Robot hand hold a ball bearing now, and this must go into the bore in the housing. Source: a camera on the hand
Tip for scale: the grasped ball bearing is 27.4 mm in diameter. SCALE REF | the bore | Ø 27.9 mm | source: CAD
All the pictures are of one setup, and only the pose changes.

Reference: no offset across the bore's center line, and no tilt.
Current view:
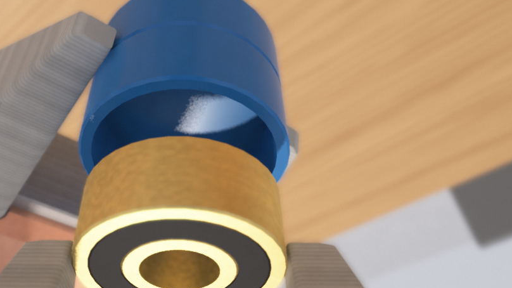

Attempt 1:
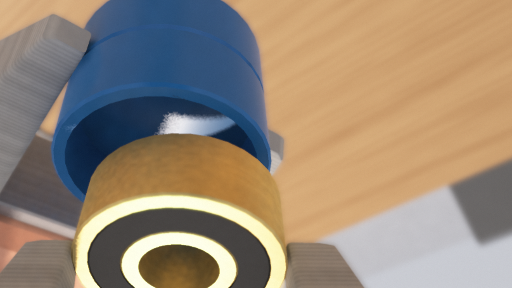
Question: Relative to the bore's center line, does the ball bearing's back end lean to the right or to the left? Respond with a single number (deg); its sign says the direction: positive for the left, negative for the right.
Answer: 2
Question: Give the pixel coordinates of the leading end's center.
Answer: [184, 209]
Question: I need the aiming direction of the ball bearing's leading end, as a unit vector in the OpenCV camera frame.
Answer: [0.04, -0.69, 0.73]

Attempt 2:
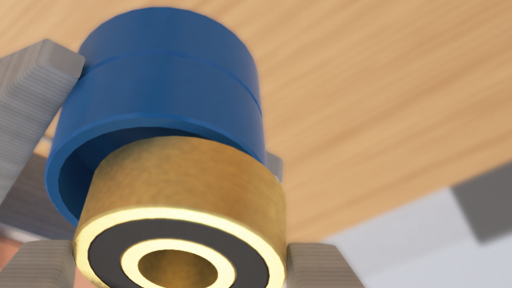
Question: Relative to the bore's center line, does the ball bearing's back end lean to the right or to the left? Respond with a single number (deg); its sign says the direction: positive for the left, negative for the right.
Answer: 6
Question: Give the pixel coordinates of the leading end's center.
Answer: [187, 205]
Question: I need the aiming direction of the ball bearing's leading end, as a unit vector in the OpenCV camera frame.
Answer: [0.11, -0.76, 0.64]

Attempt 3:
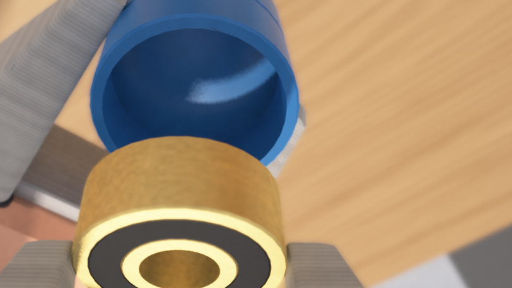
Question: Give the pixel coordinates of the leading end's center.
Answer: [182, 204]
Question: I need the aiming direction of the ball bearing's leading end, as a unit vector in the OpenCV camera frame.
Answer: [0.01, -0.77, 0.64]

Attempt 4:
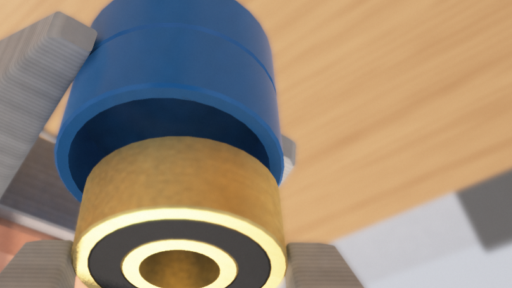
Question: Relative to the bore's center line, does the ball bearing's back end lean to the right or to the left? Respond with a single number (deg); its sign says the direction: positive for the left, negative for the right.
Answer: -1
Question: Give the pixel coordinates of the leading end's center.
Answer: [182, 204]
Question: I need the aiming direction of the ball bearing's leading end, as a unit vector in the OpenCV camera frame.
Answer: [0.01, -0.77, 0.64]
